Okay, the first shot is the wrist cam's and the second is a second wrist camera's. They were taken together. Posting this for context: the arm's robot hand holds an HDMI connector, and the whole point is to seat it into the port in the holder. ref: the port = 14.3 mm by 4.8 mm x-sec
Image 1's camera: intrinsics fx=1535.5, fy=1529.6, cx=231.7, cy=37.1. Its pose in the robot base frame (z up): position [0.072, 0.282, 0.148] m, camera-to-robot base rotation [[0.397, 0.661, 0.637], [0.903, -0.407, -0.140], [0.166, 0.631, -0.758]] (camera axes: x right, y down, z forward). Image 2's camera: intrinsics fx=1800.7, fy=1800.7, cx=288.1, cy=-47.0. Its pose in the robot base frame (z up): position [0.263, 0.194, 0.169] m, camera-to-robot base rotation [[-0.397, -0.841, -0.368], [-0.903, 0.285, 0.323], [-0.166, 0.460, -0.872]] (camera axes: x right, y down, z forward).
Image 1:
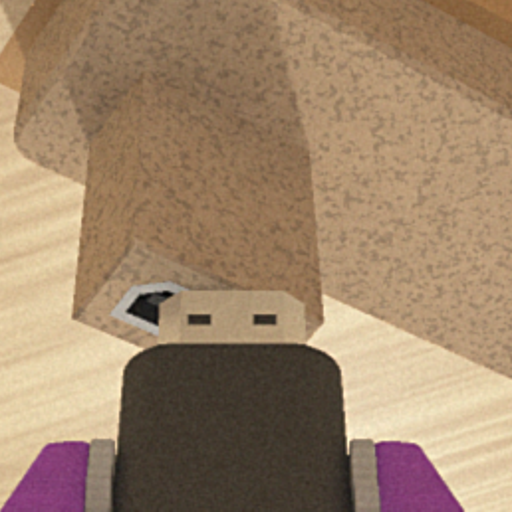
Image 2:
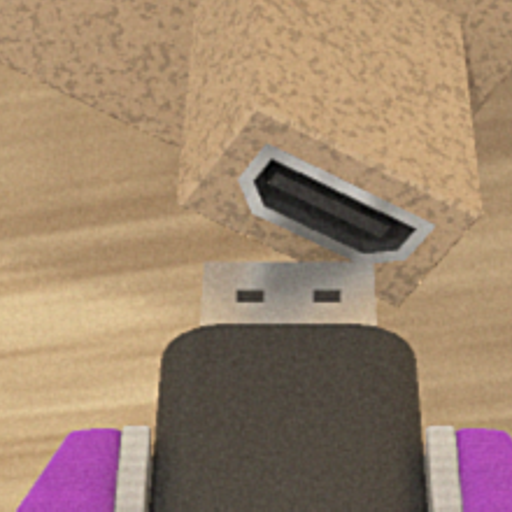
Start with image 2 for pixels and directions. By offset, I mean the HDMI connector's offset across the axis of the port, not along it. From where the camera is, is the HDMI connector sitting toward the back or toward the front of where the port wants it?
back

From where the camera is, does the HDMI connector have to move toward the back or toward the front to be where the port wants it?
front

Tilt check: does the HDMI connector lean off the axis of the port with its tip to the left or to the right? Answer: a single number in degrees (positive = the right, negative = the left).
-1

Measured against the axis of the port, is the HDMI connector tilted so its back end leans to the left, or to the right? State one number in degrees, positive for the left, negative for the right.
-1

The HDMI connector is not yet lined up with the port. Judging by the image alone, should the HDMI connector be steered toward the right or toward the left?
Toward the right

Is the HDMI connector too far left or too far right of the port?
left

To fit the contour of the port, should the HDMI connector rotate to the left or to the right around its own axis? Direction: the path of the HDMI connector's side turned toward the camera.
right

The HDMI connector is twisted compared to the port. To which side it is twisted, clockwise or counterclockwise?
Counterclockwise
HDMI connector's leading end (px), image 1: [232, 305]
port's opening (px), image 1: [198, 323]
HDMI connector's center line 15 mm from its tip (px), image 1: [232, 423]
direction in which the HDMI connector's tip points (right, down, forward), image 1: [0.00, -0.56, 0.83]
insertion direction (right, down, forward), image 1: [-0.01, -0.56, 0.83]
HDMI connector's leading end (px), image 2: [288, 279]
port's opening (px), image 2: [329, 212]
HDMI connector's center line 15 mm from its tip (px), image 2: [288, 417]
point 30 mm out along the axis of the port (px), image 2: [332, 502]
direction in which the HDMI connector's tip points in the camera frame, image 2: [0.00, -0.56, 0.83]
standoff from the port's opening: 3 mm
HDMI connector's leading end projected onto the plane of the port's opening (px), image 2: [288, 257]
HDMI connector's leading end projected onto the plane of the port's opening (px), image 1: [231, 286]
